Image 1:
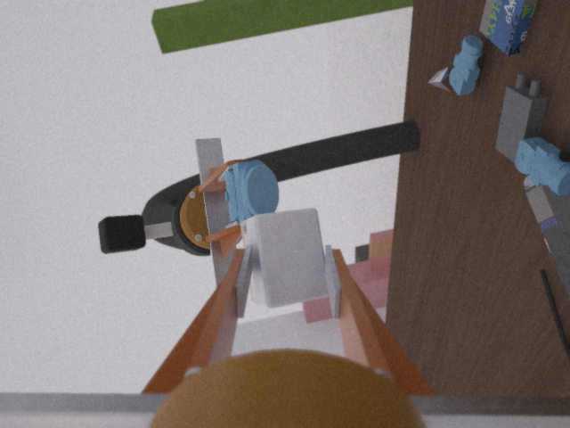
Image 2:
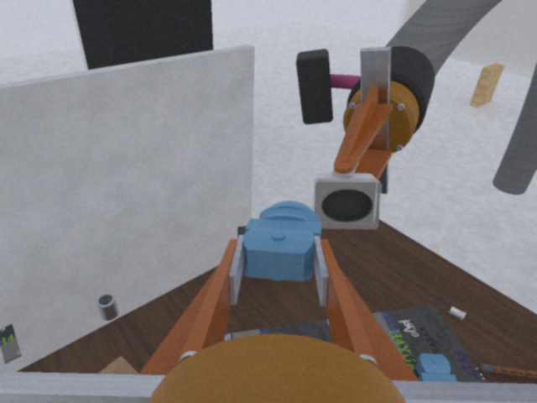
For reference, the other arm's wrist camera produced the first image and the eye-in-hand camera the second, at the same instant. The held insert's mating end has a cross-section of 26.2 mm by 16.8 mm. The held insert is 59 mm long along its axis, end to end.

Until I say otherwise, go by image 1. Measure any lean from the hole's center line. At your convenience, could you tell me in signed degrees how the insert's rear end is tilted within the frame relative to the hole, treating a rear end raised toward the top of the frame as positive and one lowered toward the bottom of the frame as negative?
+7°
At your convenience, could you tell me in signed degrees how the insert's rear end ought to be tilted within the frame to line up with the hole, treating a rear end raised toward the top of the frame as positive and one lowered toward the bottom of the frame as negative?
-7°
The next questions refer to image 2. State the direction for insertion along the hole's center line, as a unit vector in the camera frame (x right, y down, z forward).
[0.03, -0.28, 0.96]
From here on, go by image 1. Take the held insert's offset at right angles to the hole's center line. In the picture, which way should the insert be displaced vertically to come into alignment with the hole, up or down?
Down
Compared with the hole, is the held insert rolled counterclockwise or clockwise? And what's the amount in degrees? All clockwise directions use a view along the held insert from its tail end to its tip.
0°
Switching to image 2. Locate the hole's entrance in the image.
x=347, y=205
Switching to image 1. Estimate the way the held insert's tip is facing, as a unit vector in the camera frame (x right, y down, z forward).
[0.32, 0.01, -0.95]
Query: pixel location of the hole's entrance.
x=275, y=257
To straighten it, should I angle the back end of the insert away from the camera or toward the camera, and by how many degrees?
Toward the camera, 4 degrees
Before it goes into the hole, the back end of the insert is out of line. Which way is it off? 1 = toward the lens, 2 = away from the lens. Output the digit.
2
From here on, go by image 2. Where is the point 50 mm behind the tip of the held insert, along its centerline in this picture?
x=278, y=255
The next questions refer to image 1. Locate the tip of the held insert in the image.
x=263, y=191
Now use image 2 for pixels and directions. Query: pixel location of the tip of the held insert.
x=290, y=214
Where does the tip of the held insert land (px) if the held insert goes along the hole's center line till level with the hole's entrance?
x=290, y=209
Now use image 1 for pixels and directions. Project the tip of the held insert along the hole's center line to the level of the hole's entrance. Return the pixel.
x=269, y=187
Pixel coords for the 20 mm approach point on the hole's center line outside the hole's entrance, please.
x=262, y=258
